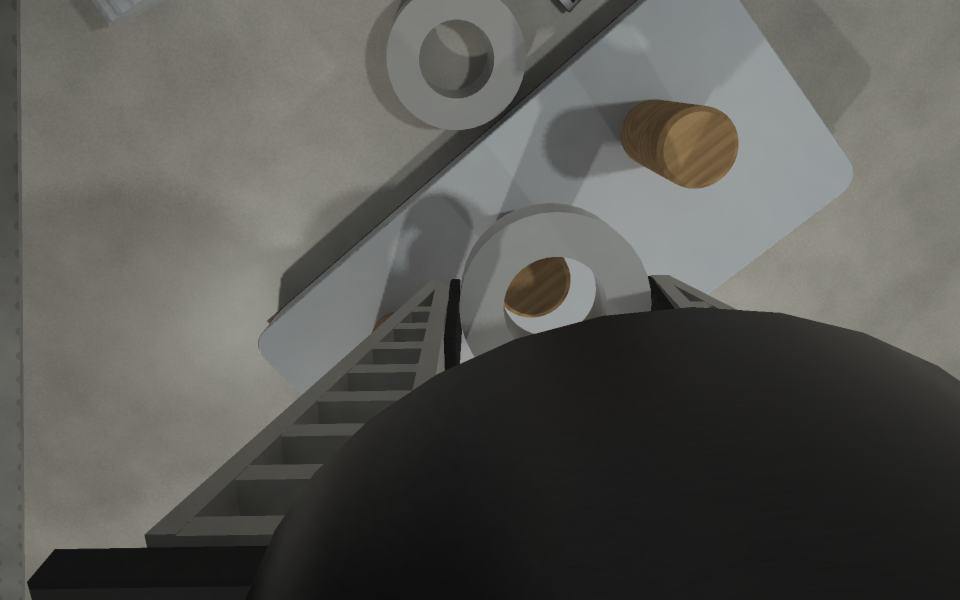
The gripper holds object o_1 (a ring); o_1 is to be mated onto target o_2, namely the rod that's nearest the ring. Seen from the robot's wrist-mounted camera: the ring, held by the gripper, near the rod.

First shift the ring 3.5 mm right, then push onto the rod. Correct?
Not yet. That move goes the wrong way. Tilt the ring's back end 3 deg farther from the camera, pivoting on its leading end. Shift the ring 3.5 mm left. Then slide it straight on.

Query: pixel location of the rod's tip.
(532, 282)

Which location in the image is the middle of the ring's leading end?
(548, 290)

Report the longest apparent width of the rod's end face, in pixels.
68

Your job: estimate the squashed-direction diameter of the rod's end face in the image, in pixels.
64

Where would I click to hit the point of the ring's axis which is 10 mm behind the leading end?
(552, 300)

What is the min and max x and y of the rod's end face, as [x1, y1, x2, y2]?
[498, 249, 566, 314]

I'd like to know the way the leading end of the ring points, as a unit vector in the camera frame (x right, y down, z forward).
[0.00, -0.25, 0.97]

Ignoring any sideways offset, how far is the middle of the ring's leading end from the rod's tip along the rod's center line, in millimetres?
10.6 mm

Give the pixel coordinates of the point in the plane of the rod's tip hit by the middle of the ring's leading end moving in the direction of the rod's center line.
(545, 279)

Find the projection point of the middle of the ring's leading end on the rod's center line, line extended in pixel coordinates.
(535, 293)

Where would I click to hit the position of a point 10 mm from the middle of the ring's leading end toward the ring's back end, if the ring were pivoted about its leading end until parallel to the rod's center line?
(552, 302)
